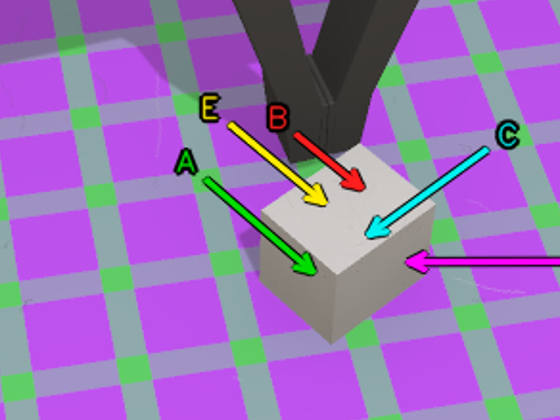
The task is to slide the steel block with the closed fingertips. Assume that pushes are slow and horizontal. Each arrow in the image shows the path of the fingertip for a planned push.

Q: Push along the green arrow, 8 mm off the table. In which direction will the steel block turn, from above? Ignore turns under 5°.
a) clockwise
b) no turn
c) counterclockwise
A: c
